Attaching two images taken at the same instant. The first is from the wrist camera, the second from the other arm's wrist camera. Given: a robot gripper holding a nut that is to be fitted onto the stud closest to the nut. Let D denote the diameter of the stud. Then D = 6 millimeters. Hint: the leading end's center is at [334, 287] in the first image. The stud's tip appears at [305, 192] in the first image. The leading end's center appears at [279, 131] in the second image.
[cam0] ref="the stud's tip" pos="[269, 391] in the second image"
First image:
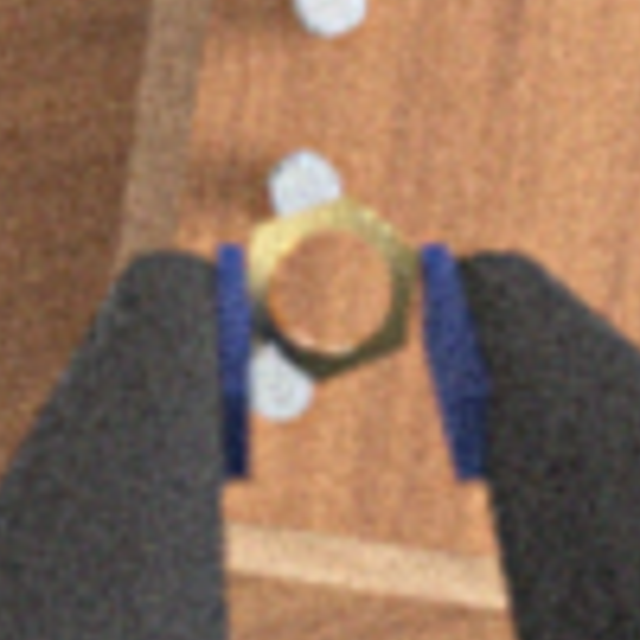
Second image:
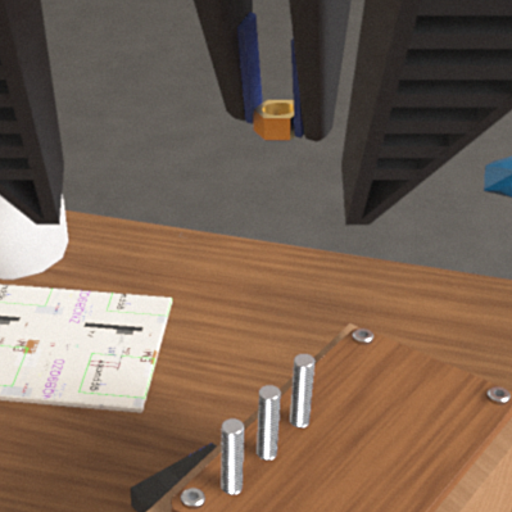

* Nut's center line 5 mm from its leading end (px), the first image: [329, 289]
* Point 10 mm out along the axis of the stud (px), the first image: [307, 197]
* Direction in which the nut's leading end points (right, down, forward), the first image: [0.10, 0.00, 0.99]
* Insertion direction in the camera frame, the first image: [0.02, -0.04, 1.00]
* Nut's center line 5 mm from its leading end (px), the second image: [278, 109]
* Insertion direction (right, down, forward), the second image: [0.01, 0.70, 0.72]
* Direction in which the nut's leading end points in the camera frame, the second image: [0.06, 0.75, 0.66]
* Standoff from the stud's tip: 77 mm
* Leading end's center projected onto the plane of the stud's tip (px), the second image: [266, 397]
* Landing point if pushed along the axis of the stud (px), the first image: [308, 221]
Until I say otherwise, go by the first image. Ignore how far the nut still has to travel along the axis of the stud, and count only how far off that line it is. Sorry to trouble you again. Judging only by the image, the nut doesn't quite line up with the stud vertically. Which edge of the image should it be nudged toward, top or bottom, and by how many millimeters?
Top, 3 mm
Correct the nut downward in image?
No
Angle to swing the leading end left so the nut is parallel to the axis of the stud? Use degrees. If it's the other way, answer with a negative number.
5
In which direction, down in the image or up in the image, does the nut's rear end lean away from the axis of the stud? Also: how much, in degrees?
3 degrees up
